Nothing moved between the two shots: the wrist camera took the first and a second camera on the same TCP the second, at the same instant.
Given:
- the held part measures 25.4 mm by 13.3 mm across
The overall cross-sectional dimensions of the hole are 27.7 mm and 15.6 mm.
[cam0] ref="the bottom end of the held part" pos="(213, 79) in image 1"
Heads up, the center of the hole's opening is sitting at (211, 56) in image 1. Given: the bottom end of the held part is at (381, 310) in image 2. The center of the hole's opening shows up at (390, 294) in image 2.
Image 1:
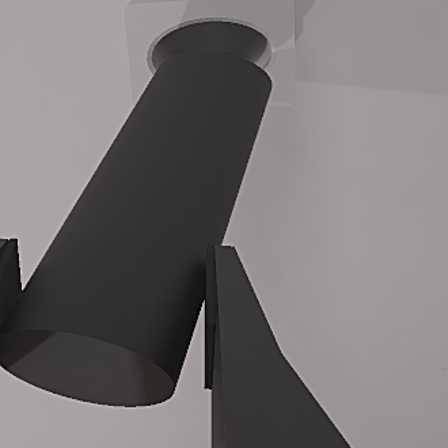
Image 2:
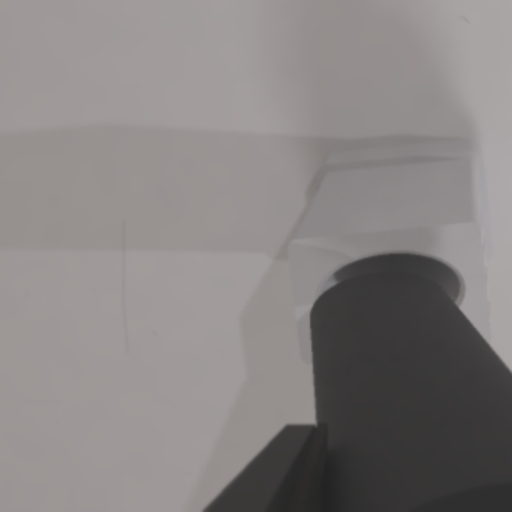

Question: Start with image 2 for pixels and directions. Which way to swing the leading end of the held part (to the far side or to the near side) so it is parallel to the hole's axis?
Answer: Near side

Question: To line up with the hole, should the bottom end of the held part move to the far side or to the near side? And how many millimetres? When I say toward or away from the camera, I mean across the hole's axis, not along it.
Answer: 3 mm to the far side

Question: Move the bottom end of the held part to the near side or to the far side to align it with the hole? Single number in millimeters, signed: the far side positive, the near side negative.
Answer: 3

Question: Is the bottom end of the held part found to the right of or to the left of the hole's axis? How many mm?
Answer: 1 mm left

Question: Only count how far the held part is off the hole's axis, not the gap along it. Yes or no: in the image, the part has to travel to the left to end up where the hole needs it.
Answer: No

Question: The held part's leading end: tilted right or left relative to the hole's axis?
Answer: Left

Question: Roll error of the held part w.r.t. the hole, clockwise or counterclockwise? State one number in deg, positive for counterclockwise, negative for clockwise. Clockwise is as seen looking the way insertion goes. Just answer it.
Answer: -6

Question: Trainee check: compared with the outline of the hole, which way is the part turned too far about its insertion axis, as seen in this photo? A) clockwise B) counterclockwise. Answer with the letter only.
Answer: A

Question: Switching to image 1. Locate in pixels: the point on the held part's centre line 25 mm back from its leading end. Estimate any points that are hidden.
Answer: (185, 141)

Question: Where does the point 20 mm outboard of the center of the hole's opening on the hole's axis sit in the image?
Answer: (211, 77)

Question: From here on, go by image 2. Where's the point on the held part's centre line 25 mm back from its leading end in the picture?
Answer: (399, 353)

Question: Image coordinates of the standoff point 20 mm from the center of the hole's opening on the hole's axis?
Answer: (379, 353)

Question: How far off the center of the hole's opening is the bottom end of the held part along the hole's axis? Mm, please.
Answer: 11 mm

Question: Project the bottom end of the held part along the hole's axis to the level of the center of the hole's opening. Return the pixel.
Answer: (387, 280)

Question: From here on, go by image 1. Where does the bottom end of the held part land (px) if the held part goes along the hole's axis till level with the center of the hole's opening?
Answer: (213, 68)
